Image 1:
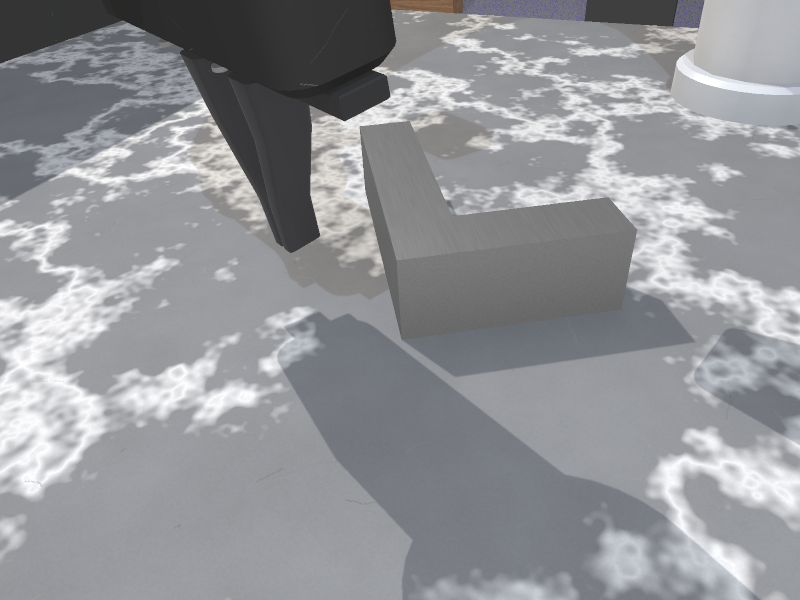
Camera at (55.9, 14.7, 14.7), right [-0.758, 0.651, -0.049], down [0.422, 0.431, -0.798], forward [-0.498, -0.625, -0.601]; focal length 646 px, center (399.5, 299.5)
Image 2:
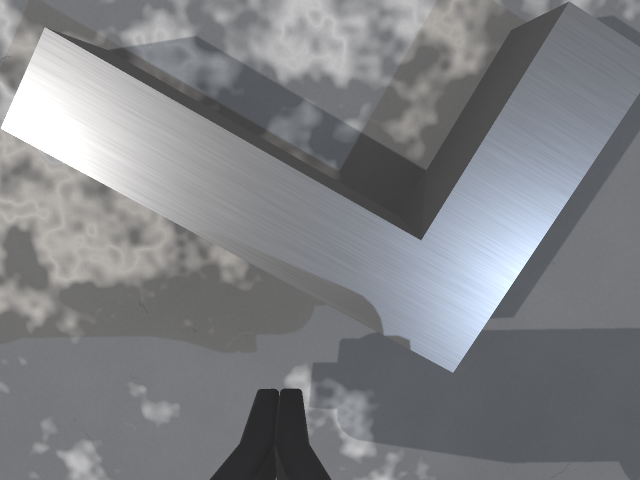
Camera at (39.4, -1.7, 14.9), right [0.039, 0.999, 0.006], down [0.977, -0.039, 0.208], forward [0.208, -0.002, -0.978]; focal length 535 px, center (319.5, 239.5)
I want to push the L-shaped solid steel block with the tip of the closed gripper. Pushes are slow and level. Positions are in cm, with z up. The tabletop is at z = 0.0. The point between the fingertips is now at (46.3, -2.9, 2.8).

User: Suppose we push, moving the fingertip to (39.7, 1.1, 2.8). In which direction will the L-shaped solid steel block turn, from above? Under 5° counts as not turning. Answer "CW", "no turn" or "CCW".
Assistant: CCW

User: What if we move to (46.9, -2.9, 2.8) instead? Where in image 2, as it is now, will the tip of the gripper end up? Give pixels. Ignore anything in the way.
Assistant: (281, 432)

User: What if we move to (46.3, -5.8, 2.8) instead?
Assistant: (162, 415)

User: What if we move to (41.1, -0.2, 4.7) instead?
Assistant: (397, 213)

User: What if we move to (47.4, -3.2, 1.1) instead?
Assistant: (274, 413)

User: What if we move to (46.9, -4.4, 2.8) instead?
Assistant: (219, 434)

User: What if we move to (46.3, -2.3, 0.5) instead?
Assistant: (303, 369)
